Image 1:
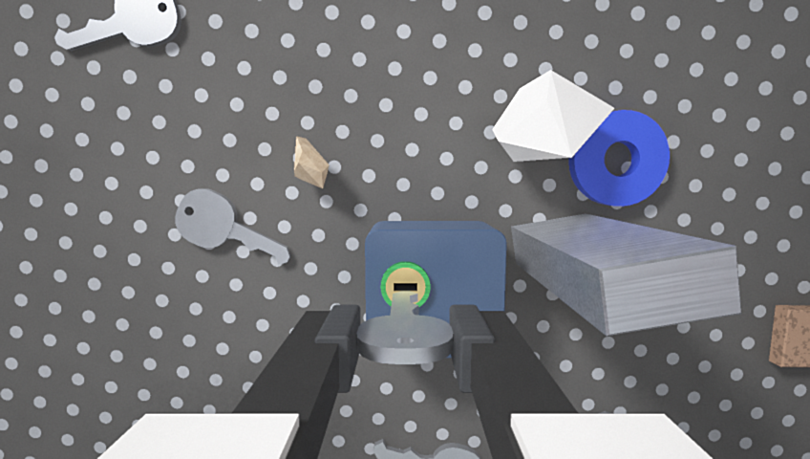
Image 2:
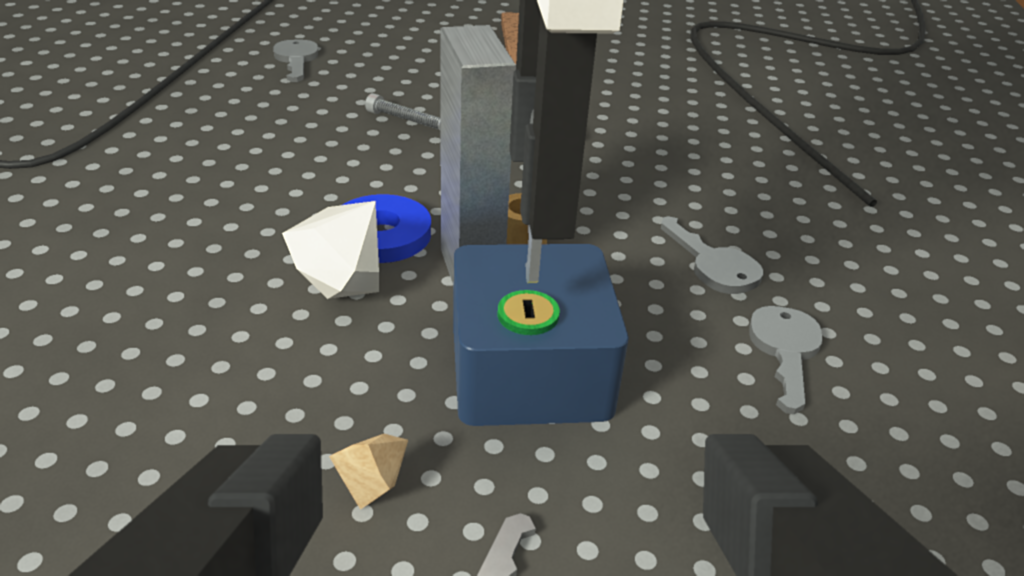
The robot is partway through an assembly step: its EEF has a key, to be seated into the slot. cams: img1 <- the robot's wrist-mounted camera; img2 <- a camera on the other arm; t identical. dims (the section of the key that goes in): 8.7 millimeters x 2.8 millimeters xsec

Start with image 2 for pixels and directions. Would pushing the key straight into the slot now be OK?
Yes. It's lined up and straight, so slide it straight in.
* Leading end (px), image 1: (405, 295)
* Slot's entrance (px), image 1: (405, 287)
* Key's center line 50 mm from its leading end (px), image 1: (404, 353)
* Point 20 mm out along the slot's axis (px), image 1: (405, 302)
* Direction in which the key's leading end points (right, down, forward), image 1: [0.01, -0.12, 0.99]
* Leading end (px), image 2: (531, 280)
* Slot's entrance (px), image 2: (528, 308)
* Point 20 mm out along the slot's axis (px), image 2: (533, 253)
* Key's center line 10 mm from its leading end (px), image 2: (533, 252)
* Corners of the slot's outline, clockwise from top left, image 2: (522, 299), (532, 299), (535, 318), (525, 318)
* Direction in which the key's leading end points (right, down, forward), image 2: [-0.05, 0.79, 0.61]
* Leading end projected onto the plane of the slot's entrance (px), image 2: (528, 308)
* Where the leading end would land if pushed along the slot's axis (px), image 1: (405, 287)
